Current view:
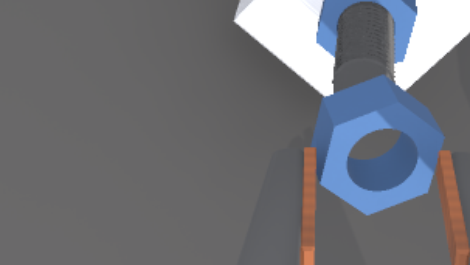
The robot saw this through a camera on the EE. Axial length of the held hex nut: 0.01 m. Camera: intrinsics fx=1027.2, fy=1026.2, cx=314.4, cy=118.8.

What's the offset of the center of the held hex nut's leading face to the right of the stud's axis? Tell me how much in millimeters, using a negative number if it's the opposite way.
1.1
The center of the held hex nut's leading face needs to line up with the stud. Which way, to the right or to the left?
left
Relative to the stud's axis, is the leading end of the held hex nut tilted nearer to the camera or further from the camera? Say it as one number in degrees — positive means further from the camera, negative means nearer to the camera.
0
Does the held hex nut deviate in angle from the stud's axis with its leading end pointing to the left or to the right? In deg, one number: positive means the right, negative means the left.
-14
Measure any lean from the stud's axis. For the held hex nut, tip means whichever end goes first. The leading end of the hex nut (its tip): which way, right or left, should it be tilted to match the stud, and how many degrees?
Right, 14°
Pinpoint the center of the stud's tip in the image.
(363, 86)
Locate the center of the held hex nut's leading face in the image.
(368, 129)
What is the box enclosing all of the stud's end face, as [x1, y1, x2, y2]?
[332, 59, 394, 113]
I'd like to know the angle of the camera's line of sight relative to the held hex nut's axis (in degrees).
33
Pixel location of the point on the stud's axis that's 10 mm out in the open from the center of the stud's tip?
(362, 112)
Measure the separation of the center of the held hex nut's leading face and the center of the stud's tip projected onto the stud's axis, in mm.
14.6
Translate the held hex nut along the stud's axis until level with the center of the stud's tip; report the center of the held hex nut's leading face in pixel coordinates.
(369, 91)
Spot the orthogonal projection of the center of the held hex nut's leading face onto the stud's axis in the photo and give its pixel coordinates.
(361, 125)
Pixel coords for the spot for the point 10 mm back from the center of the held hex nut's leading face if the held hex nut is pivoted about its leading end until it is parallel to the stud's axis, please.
(367, 160)
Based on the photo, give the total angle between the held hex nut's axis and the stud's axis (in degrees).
14
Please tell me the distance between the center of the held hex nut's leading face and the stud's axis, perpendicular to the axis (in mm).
1.4
